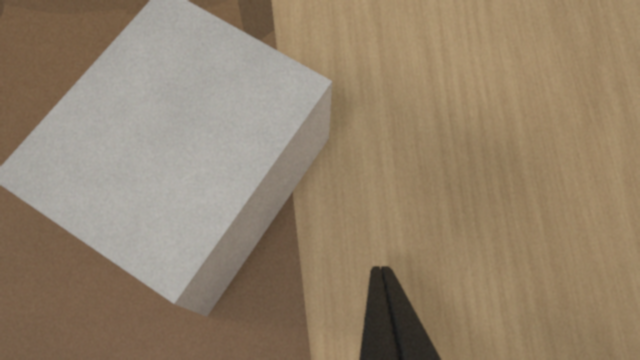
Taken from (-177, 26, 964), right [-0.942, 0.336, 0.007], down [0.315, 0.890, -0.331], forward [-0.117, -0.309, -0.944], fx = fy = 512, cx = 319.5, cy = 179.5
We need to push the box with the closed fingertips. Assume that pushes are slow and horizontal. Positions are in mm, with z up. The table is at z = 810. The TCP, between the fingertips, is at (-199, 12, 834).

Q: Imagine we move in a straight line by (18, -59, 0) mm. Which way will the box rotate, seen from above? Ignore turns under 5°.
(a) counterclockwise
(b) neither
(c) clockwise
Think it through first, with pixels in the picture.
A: The push goes from (380, 270) to (243, 96).
In the picture, it goes mostly up.
The center of mass is at (185, 155). Projected to the push's height, it's at (180, 147).
The push's line passes right of the center of mass.
Pushing up, right of the center of mass, turns it counterclockwise.
Answer: a

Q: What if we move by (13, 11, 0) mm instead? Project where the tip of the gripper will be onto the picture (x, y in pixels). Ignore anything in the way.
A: (349, 330)

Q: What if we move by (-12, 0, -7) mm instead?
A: (417, 260)
